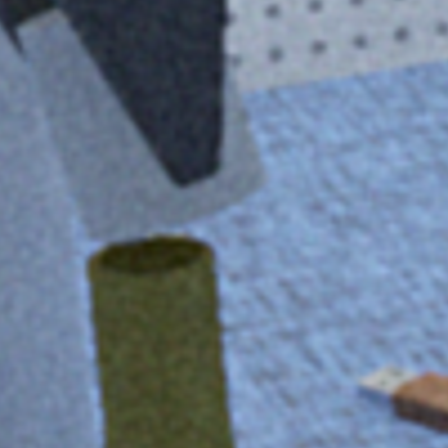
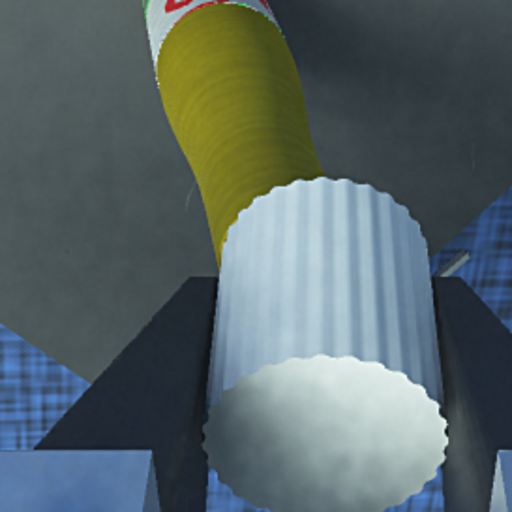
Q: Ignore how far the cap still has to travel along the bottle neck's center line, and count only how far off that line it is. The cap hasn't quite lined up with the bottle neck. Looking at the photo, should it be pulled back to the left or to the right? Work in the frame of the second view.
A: It should be pulled back to the left.
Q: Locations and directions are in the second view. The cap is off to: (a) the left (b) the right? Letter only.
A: b
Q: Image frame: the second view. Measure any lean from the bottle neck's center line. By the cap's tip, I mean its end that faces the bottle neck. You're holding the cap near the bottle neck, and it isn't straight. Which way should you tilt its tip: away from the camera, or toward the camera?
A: away
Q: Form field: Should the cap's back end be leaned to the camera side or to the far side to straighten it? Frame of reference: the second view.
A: The back end should be leaned 6° to the camera side.
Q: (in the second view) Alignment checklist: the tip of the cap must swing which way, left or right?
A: left
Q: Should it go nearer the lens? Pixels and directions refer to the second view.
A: No
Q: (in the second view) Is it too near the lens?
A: Yes
